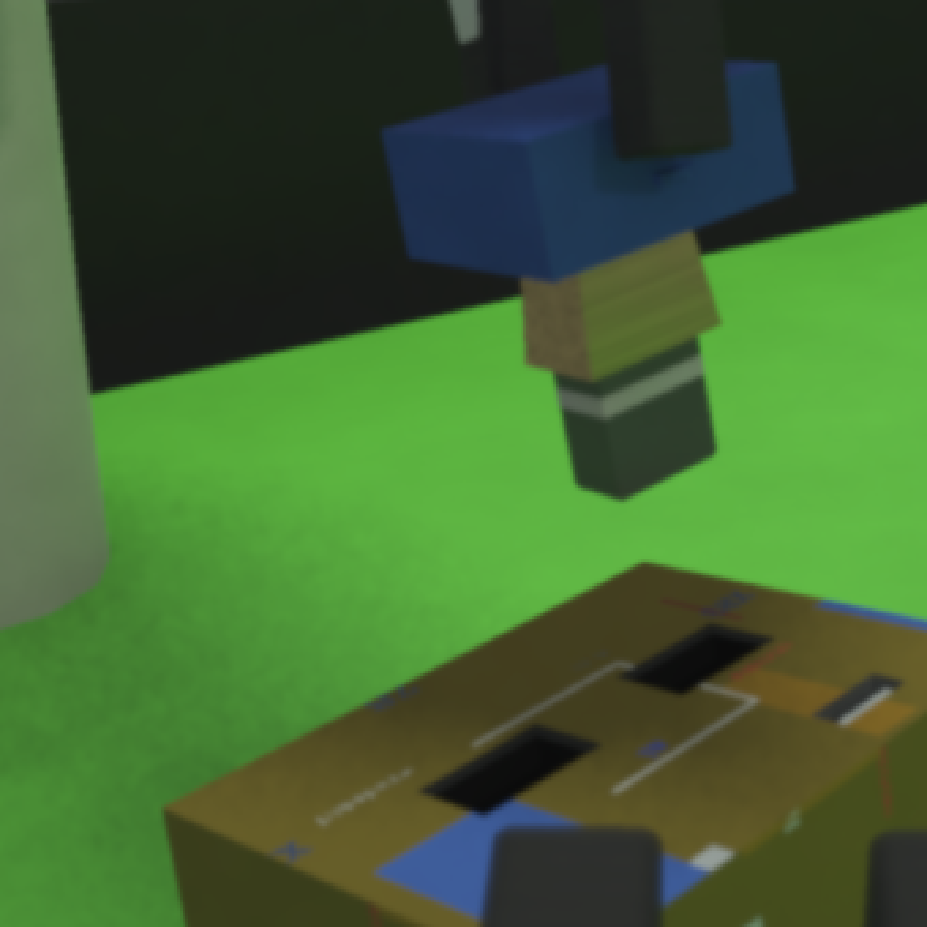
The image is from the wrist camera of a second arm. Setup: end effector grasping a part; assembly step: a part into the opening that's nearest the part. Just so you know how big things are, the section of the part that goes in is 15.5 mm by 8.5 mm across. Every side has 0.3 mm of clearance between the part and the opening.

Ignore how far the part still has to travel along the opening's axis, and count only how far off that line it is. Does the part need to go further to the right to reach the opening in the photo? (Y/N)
Y
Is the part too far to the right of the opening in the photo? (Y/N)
N
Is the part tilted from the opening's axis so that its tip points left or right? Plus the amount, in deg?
3° right
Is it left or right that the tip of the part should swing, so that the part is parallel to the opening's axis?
left
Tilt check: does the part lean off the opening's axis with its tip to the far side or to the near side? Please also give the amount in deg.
4° to the far side
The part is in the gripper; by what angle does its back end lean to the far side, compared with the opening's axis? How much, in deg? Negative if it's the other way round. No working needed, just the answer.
-4
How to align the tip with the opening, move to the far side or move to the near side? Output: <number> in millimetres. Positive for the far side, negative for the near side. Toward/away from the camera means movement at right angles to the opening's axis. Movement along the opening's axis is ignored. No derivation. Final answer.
0.1
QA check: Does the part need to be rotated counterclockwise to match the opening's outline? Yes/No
Yes
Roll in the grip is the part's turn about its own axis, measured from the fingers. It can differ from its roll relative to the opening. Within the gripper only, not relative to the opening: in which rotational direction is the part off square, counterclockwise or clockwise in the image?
Counterclockwise
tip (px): (647, 471)
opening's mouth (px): (697, 657)
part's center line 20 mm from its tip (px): (619, 314)
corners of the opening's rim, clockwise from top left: (626, 675), (711, 626), (766, 639), (681, 691)
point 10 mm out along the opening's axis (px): (687, 581)
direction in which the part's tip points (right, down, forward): [0.16, 0.94, 0.30]
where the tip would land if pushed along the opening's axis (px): (671, 661)
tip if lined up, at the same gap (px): (673, 468)
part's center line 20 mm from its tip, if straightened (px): (626, 309)
